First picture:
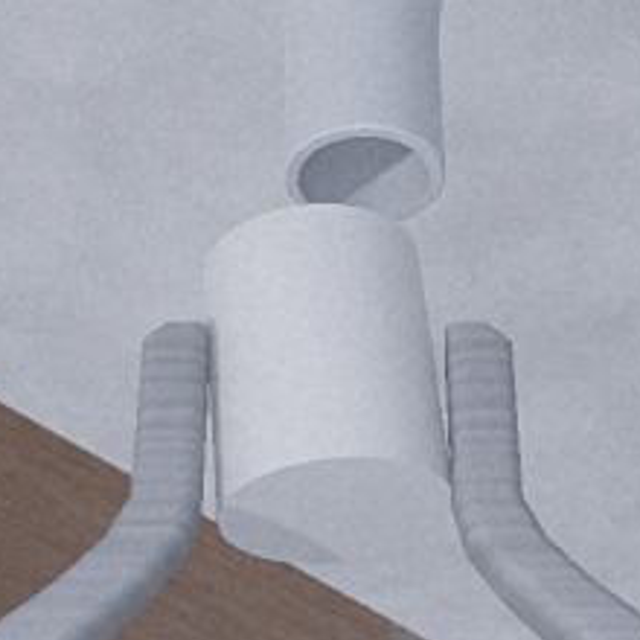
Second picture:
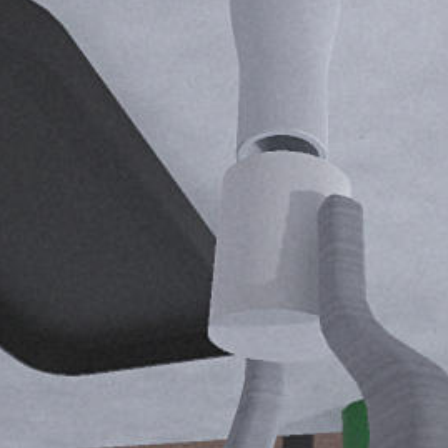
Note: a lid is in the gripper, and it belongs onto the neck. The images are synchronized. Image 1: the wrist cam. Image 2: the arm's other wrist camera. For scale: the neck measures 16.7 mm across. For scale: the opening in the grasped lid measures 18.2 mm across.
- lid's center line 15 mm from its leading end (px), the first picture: (324, 397)
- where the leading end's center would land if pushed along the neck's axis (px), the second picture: (286, 140)

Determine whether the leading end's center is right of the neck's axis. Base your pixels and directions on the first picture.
no
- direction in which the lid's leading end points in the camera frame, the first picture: [-0.09, -0.86, 0.50]
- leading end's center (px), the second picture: (286, 186)
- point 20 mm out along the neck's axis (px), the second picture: (280, 253)
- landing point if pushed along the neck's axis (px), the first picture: (312, 188)

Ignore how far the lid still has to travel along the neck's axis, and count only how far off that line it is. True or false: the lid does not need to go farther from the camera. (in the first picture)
True
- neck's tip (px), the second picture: (282, 159)
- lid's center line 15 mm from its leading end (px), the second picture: (281, 266)

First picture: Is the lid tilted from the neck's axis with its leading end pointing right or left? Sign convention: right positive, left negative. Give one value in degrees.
-5
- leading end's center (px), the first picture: (311, 268)
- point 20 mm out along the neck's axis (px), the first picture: (366, 344)
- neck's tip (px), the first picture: (364, 180)

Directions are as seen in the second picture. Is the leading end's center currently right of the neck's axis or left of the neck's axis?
right

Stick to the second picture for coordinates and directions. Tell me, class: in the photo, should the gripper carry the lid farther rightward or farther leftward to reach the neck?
It should carry it farther leftward.
